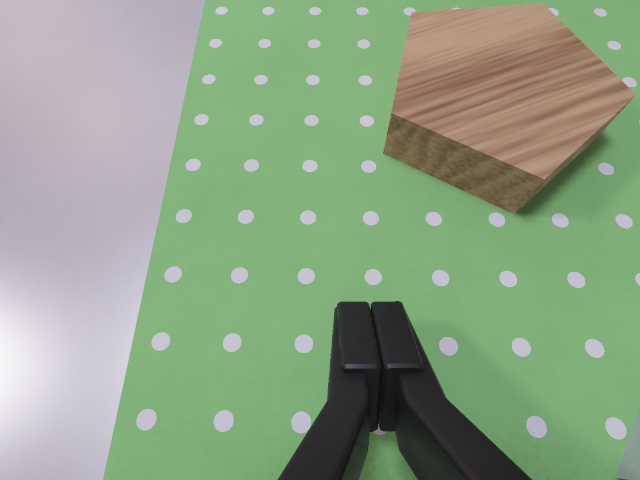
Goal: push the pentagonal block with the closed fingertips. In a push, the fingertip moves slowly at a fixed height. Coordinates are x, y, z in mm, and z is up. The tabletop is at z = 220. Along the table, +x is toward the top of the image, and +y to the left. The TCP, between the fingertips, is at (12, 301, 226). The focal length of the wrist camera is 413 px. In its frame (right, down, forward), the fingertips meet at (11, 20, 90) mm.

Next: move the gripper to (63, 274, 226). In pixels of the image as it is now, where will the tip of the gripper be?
(459, 142)

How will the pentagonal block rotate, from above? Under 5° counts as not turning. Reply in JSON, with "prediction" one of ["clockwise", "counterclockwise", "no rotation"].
{"prediction": "no rotation"}
